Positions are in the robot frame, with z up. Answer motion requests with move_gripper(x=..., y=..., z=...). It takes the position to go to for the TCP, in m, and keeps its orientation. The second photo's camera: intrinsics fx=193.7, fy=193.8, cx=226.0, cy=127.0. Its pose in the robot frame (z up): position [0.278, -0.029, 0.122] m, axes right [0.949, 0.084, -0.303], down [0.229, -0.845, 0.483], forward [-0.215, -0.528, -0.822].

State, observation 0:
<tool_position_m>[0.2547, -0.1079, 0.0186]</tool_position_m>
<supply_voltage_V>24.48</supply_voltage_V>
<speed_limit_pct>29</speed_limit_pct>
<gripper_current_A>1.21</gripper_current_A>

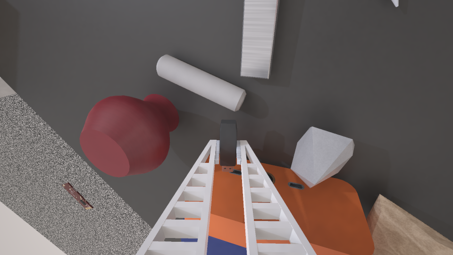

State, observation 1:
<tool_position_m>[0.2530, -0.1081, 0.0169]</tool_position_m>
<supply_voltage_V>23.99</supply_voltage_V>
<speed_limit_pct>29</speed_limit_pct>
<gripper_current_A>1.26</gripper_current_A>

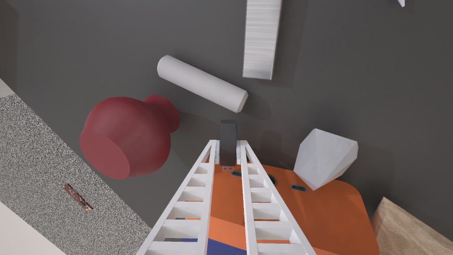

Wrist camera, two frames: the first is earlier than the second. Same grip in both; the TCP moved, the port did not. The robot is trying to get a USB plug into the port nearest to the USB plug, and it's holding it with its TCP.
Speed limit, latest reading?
29%
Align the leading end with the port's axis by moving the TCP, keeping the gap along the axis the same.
move_gripper(x=0.2598, y=-0.1076, z=0.0142)
